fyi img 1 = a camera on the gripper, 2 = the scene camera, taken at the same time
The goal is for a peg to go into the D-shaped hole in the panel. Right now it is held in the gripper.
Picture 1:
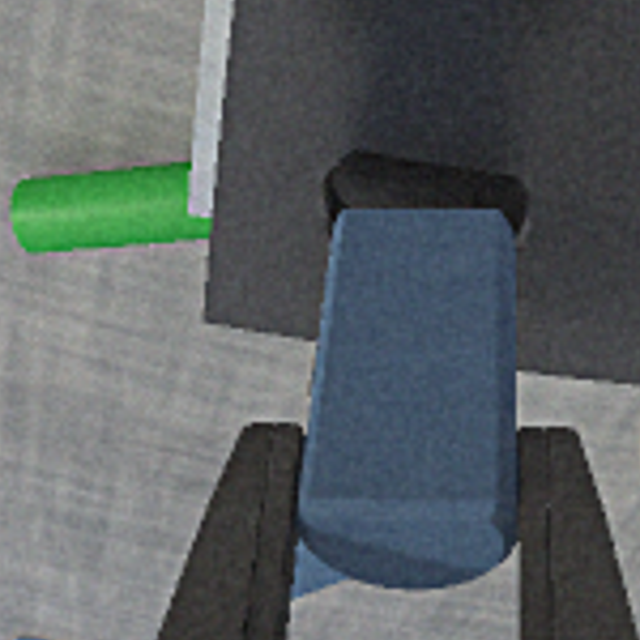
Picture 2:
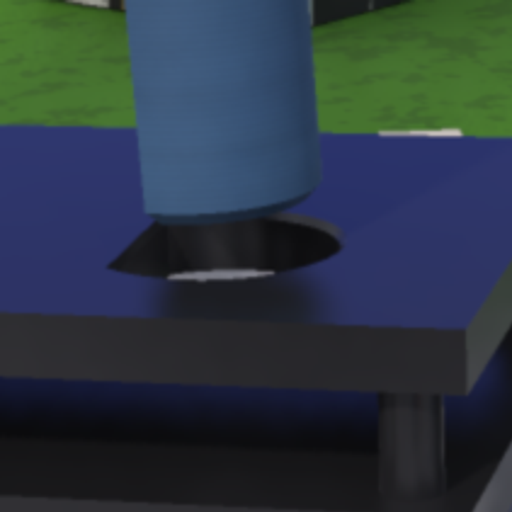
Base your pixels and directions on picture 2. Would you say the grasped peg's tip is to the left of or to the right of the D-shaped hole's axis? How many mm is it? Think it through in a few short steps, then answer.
Leading end at (213, 199), D-shaped hole at (215, 243)
Gap along the axis ≈ 3.6 mm
Pushed straight in, it lands at (215, 243)
Its miss has a component of 0.2 px left
Scale that way ≈ 12.42 px/mm
Offset = 0.2 / 12.42 = 0.0 mm
=> 0.0 mm
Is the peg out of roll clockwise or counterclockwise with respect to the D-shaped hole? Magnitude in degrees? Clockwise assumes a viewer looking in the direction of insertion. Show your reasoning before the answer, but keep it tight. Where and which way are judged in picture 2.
Across its leading end, its midline runs from (141, 204) to (285, 194)
Matched to the D-shaped hole, that would run from (144, 200) to (283, 198)
So it's rolled about 13° counterclockwise
=> counterclockwise, 13°
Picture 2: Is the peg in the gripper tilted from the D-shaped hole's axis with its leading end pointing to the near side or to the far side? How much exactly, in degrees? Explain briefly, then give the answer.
If it were straight, the peg would be seen about 76° from end-on
It's seen about 76° from end-on
Its back end leans 76 - 76 = 0°
=> 0°
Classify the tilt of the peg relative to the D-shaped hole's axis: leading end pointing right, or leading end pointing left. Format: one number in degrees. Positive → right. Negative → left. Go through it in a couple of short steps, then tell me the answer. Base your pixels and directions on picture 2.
Leading end at (213, 199)
10 mm back along its center line: (202, 75)
If it were straight, that would be at (207, 75)
The difference has a component of 5.1 px left
At about 12.66 px/mm, that's 5.1 / 12.66 = 0.4 mm
Its back end leans asin(0.4 / 10) = 2° that way, so its leading end points right
=> 2
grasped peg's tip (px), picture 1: (424, 237)
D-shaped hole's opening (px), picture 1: (425, 211)
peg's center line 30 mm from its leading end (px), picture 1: (408, 498)
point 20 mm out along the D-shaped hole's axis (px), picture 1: (414, 374)
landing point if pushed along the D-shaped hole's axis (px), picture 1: (426, 210)
